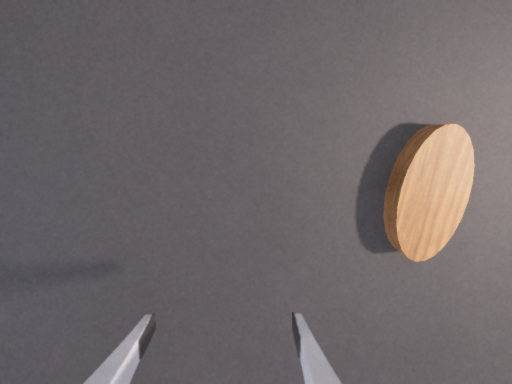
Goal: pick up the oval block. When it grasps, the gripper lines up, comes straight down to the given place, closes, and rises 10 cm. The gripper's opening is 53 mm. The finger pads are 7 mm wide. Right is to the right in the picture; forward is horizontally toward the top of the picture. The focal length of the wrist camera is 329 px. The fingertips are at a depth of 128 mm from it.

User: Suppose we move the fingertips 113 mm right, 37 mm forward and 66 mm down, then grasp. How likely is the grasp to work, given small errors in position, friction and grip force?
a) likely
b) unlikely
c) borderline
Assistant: a

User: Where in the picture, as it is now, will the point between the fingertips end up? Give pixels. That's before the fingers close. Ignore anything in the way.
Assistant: (428, 194)

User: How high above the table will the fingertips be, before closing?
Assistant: 13 mm
